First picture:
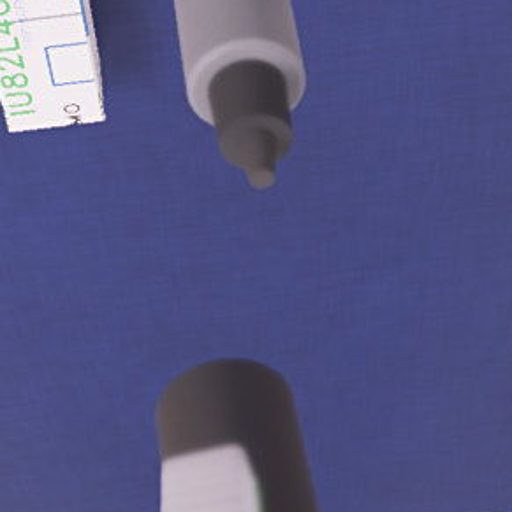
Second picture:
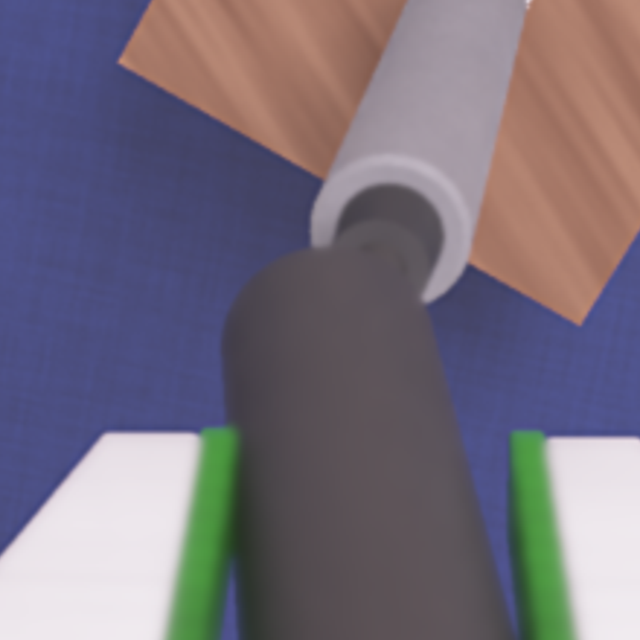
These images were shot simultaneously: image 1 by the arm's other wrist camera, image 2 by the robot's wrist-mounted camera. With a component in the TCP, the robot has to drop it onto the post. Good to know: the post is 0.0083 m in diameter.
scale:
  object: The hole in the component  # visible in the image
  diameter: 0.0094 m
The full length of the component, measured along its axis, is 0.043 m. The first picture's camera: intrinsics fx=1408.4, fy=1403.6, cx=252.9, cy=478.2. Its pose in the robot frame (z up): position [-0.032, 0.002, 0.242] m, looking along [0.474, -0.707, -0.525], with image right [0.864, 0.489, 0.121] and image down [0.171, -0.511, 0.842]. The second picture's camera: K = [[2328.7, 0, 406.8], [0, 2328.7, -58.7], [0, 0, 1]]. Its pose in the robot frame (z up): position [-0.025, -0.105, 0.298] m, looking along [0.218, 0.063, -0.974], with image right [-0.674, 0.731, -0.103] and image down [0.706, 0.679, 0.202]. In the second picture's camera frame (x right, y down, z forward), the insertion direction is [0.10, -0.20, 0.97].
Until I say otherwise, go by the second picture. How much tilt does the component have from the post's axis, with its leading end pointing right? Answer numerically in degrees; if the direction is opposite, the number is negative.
-12
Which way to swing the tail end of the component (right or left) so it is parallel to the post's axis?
left
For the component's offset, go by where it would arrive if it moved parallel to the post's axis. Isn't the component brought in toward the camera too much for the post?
Yes
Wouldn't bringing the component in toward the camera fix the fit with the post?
No
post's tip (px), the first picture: (262, 179)
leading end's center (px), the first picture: (224, 408)
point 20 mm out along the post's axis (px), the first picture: (289, 339)
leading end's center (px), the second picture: (326, 342)
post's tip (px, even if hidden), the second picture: (370, 293)
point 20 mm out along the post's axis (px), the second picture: (331, 406)
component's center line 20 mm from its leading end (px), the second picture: (354, 511)
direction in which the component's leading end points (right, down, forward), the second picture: [-0.10, -0.26, 0.96]
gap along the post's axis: 26.3 mm
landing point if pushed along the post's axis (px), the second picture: (378, 202)
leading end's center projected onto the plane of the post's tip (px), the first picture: (195, 192)
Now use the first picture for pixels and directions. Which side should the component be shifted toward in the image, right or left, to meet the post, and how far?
Right, 6.7 mm
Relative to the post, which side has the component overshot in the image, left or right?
Left
